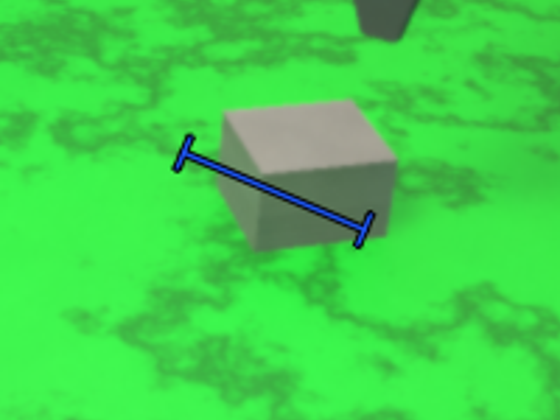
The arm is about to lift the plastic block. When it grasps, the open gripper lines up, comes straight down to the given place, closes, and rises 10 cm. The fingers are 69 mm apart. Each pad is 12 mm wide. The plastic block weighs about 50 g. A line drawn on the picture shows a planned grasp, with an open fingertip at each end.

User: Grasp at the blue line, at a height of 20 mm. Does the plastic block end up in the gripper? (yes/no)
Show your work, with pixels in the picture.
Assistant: Open fingertips: [183, 153] and [364, 229]
Way in: clear.
The fingers overlap it by 10 mm from their tips.
They meet a corner or a slope.
That's too steep for friction to hold.
Answer: no
